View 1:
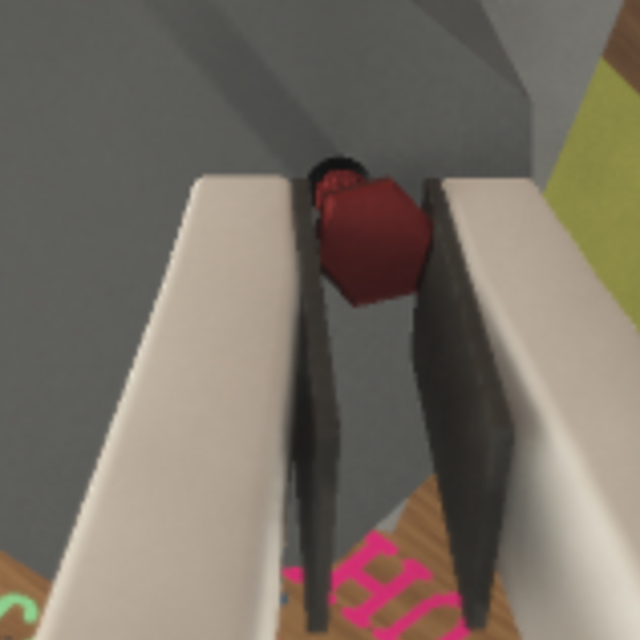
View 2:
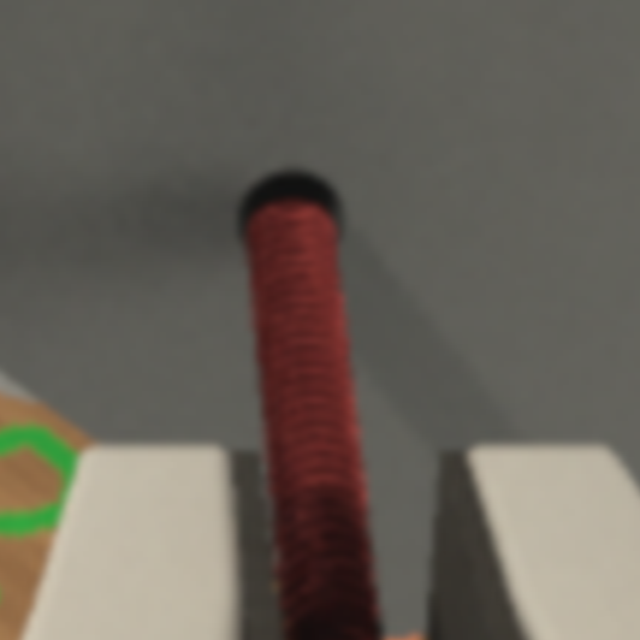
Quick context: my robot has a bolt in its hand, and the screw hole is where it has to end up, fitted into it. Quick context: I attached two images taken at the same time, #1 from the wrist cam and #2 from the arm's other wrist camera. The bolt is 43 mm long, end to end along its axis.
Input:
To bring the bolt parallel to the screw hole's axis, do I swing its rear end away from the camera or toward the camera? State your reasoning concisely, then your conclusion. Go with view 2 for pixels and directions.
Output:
If it were straight, the bolt would be seen about 22° from end-on
It's seen about 43° from end-on
Its rear end leans 43 - 22 = 21° away from the camera, so its tip points toward the camera
So: toward

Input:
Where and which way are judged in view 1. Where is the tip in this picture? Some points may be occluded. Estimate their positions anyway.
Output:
(342, 195)

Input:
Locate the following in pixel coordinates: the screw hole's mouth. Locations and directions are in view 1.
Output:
(338, 187)

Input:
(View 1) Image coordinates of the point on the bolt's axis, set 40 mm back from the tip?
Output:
(371, 241)

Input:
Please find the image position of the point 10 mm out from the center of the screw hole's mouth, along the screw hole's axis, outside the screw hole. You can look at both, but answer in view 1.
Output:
(345, 228)

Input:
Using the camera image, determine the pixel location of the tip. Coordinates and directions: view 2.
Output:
(289, 234)

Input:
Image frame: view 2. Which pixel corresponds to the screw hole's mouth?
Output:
(290, 221)

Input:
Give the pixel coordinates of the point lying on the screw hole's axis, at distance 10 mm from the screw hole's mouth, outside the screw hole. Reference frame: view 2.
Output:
(301, 280)

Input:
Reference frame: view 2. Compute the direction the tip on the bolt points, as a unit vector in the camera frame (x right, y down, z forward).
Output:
[-0.02, -0.77, 0.64]

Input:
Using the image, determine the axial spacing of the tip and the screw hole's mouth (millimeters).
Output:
2.2 mm

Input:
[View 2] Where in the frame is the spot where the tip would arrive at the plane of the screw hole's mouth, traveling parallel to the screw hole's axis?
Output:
(287, 221)

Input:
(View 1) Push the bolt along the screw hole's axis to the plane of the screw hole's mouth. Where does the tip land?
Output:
(340, 187)
